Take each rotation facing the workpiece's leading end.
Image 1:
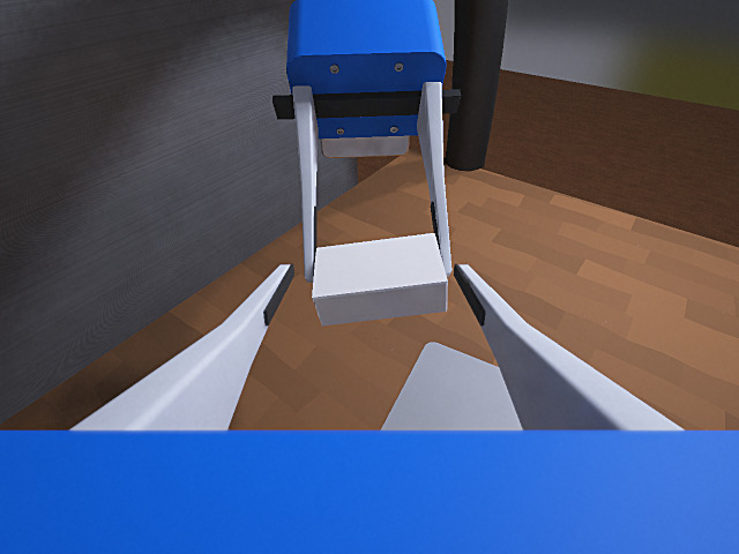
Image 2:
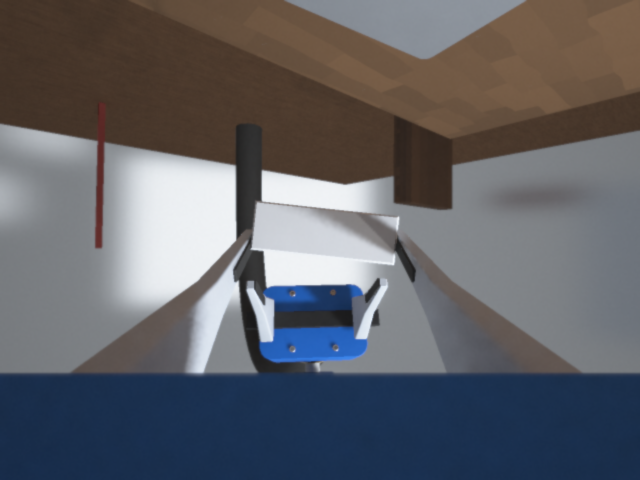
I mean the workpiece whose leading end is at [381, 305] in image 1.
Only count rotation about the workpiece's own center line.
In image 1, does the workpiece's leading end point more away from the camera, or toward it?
toward
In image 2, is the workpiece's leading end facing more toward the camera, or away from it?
away
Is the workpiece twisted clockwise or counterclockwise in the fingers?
counterclockwise
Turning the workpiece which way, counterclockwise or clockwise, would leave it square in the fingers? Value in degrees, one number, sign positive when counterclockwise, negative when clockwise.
-6
